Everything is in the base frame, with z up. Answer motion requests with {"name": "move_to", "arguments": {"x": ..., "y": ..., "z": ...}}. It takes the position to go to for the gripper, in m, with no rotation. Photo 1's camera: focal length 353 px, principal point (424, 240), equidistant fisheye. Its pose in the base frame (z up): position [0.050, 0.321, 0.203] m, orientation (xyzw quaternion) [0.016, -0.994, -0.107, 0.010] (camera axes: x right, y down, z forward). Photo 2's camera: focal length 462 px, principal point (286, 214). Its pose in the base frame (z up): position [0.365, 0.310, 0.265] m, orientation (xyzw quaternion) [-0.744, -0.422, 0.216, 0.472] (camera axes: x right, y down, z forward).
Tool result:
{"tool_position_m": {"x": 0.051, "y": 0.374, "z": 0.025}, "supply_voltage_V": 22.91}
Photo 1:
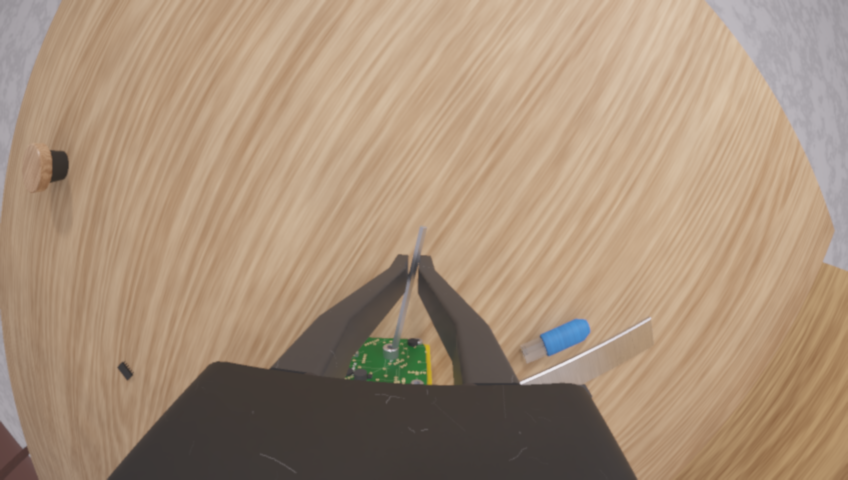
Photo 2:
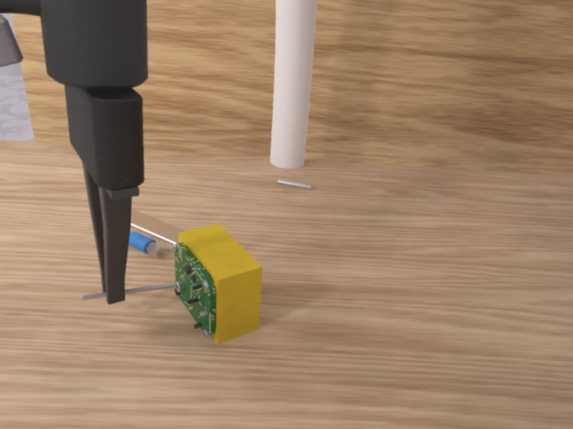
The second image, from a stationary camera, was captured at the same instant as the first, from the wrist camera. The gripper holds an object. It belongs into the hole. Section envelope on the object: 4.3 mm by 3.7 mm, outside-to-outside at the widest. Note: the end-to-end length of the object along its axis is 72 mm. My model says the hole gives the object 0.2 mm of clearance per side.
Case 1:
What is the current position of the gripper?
{"x": 0.051, "y": 0.374, "z": 0.025}

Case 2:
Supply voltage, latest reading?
22.91 V

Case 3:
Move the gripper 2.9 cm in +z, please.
{"name": "move_to", "arguments": {"x": 0.051, "y": 0.374, "z": 0.054}}
